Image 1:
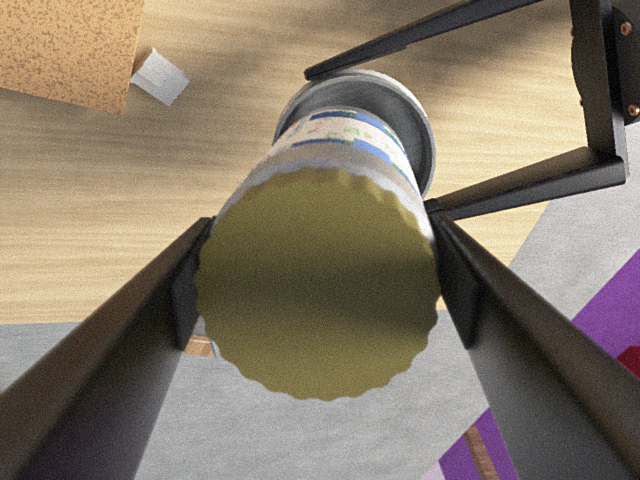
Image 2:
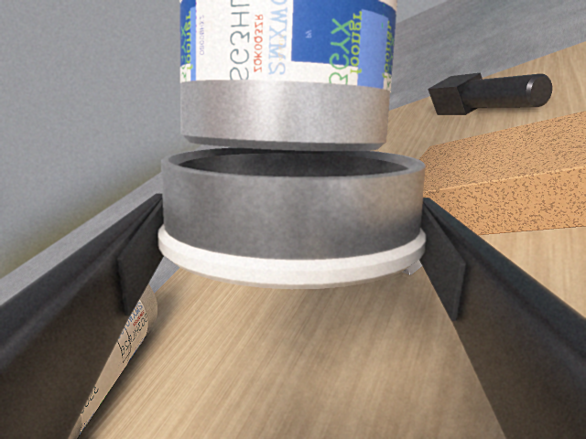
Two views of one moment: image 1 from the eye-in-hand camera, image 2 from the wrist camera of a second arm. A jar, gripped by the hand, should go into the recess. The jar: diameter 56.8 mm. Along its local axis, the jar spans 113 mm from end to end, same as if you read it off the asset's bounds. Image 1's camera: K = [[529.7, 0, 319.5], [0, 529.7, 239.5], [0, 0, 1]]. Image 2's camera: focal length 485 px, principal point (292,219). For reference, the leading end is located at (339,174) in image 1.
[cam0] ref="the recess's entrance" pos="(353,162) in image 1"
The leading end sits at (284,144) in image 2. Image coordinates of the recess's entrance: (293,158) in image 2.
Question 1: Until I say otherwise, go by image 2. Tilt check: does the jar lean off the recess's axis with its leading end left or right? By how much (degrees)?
Left, 1.3°
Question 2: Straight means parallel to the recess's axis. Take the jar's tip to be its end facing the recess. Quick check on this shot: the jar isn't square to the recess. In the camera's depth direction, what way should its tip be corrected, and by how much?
Away from the camera, 2.4°
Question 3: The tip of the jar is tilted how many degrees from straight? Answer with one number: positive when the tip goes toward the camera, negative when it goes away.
+2.4°
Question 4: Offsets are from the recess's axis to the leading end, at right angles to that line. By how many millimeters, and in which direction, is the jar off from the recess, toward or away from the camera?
7 mm away from the camera
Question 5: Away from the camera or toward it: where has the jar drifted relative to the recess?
Away from it
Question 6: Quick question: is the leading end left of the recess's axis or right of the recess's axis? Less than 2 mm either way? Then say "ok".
Left
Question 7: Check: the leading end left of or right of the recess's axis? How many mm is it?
Left, 3 mm
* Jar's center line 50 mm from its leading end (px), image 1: (332,211)
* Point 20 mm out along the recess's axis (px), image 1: (354,174)
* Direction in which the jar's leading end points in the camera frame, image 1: [0.08, -0.36, 0.93]
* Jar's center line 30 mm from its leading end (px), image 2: (288,32)
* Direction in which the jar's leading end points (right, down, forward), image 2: [-0.04, 0.98, 0.20]
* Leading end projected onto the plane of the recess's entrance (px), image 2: (284,155)
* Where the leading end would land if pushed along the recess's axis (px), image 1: (339,172)
